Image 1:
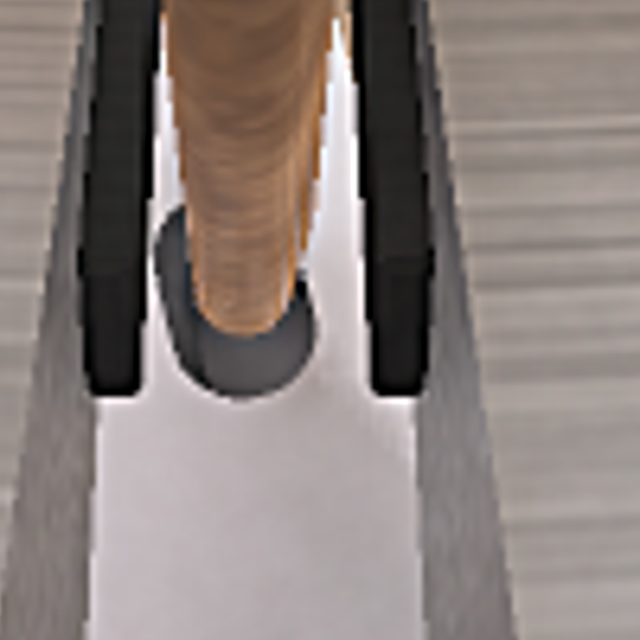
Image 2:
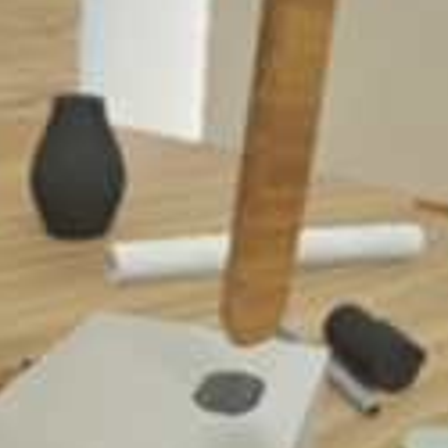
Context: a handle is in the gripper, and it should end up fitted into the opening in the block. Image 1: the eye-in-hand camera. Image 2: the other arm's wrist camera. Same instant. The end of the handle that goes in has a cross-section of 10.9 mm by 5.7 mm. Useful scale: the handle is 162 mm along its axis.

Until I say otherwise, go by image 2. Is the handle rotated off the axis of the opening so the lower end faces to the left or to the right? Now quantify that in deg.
4° left

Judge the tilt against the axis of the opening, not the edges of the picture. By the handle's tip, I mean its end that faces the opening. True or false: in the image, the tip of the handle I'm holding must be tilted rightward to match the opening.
True

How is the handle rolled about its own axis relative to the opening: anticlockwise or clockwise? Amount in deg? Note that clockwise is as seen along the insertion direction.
30° clockwise

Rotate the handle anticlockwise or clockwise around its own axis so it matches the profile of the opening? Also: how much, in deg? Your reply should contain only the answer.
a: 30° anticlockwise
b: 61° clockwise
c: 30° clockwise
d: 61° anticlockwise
a

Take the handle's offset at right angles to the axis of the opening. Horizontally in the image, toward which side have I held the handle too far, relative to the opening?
The right.

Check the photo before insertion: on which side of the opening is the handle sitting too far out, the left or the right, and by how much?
The right, 1.9 mm

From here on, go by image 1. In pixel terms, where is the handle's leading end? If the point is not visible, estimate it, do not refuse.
(255, 265)

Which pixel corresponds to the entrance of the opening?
(233, 293)

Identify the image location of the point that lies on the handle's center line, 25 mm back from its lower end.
(255, 173)

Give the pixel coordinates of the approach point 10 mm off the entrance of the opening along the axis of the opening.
(222, 267)

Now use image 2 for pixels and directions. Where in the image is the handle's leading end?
(248, 340)

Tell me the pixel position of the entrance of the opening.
(230, 391)

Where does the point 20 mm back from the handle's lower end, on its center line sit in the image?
(271, 198)

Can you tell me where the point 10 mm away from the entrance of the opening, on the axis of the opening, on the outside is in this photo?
(235, 325)

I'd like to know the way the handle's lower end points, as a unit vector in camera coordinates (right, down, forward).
[-0.11, 0.87, 0.47]

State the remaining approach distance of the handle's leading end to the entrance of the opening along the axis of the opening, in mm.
8.2 mm

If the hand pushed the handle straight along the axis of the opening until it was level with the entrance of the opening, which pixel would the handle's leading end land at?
(243, 394)

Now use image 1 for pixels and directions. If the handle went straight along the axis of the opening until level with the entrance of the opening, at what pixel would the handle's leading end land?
(263, 287)

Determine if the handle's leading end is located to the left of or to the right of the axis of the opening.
Right

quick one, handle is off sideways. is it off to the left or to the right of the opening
to the right
